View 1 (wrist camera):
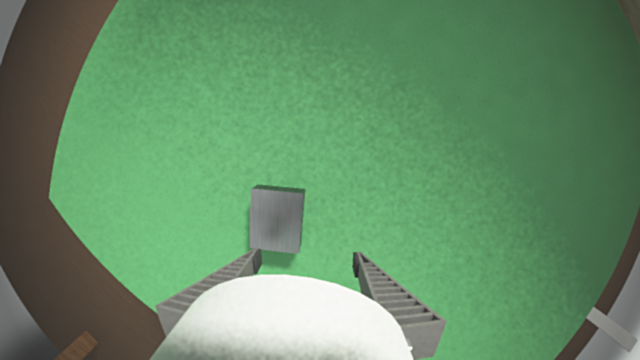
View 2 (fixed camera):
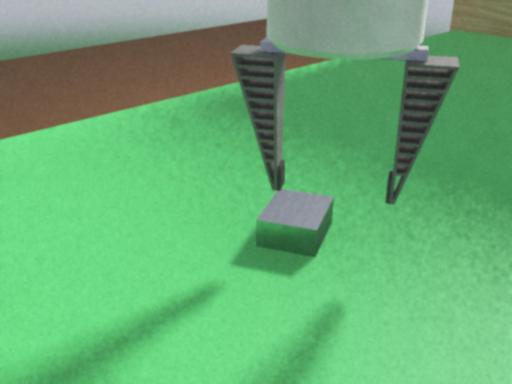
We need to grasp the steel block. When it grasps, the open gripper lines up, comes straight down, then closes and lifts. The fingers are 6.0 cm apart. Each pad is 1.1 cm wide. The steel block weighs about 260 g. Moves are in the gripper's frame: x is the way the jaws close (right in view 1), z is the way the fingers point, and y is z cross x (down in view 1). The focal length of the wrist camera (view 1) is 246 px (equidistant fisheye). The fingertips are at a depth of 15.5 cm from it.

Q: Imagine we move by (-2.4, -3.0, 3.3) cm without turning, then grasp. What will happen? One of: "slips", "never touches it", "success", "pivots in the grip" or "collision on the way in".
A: success

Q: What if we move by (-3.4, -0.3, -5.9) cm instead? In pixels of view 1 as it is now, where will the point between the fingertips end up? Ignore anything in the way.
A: (224, 302)

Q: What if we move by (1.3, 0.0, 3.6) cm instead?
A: (325, 239)

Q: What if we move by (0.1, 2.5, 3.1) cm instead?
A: (310, 268)

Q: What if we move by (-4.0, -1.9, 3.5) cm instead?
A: (259, 214)

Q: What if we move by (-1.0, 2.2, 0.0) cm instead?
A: (291, 285)

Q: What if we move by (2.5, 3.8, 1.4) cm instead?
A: (340, 293)
